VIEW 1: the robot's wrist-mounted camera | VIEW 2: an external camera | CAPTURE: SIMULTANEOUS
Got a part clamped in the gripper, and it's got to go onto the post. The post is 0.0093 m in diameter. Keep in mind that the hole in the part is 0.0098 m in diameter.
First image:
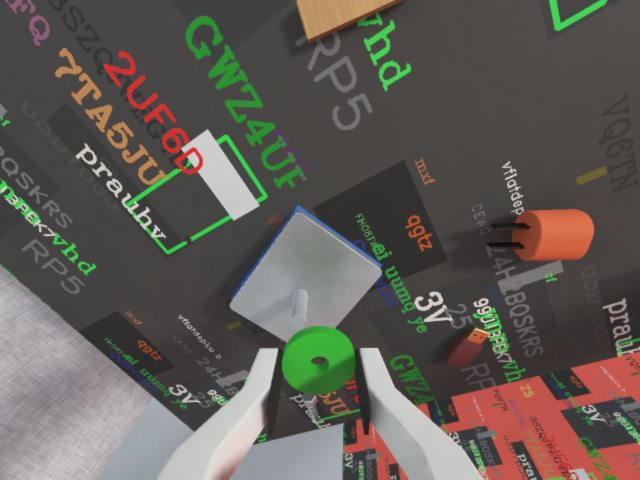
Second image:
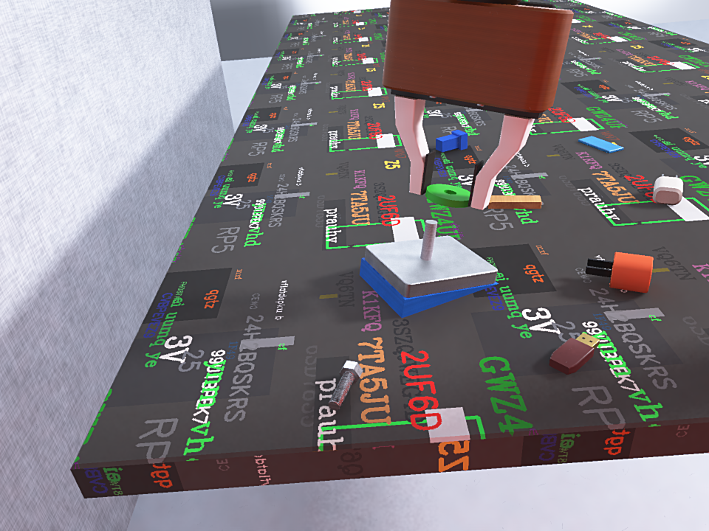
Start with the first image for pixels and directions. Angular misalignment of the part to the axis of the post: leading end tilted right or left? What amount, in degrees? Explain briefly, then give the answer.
Leading end at (318, 356)
10 mm back along its center line: (319, 371)
If it were straight, that would be at (318, 371)
The difference has a component of 0.9 px right
At about 2.15 px/mm, that's 0.9 / 2.15 = 0.4 mm
Its back end leans asin(0.4 / 10) = 2° that way, so its leading end points left
=> Left, 2 degrees
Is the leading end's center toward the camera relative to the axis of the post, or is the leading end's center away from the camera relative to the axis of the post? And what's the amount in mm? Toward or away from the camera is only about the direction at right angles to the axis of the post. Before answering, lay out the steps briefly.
The first image: leading end at (318, 356), post at (297, 322)
The second image: leading end at (448, 199), post at (431, 221)
Let g be the gap along the axis, d the offset away from the first image's camera, and s the offset to the right in the first image
s ≈ 12.2 mm
In the first image it looks 15.2 mm out along the axis: 0.57 g + 0.82 d - 0.05 s = 15.2
In the second image it looks 18.6 mm out along the axis: 0.93 g - 0.33 d - 0.13 s = 18.6
Solving: g = 22.9 mm, d = 3.4 mm
=> Away, 3.4 mm
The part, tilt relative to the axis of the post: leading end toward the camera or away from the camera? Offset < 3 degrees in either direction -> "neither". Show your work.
If it were straight, the part would be seen about 41° from end-on
It's seen about 40° from end-on
Its back end leans 41 - 40 = 1° toward the camera, so its leading end points away from the camera
=> neither
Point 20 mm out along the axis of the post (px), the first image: (294, 345)
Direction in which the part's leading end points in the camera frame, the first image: [-0.05, -0.28, 0.96]
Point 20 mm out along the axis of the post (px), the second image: (435, 197)
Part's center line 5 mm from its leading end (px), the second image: (450, 193)
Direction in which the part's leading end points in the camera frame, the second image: [-0.13, 0.89, 0.44]
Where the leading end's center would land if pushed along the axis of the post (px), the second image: (444, 227)
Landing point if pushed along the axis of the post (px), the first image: (318, 328)
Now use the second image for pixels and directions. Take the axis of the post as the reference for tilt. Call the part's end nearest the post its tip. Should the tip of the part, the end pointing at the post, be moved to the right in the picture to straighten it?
Yes
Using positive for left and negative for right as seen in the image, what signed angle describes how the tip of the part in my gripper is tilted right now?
3°
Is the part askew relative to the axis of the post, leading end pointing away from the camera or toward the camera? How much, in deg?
Toward, 1 degree
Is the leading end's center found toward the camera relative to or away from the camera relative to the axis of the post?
Toward
